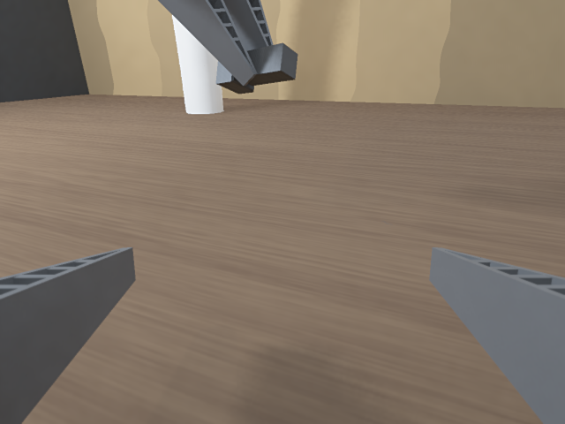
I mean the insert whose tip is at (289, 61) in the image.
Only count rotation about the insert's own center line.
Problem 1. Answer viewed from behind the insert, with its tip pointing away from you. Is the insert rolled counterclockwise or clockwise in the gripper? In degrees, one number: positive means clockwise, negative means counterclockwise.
-28
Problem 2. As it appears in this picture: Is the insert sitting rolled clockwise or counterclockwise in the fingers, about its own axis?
clockwise
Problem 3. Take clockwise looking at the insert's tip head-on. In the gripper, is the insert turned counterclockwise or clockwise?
clockwise
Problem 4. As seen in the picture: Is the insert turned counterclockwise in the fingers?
no
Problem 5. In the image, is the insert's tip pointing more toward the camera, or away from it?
toward
